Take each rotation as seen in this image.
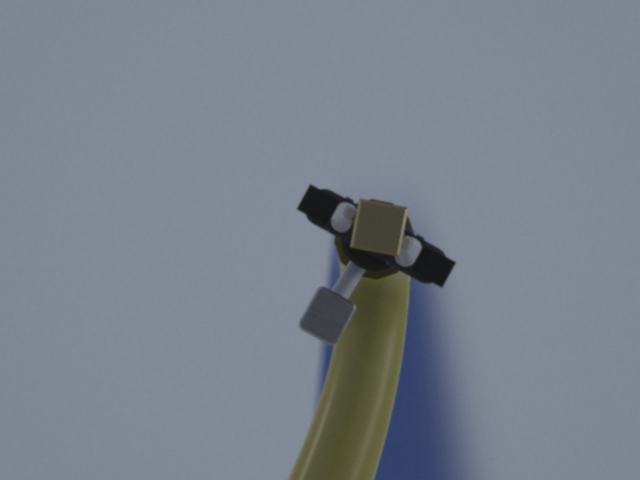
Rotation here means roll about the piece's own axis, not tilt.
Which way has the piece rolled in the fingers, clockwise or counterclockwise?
Counterclockwise

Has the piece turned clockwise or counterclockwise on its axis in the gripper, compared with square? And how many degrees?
Counterclockwise, 18°
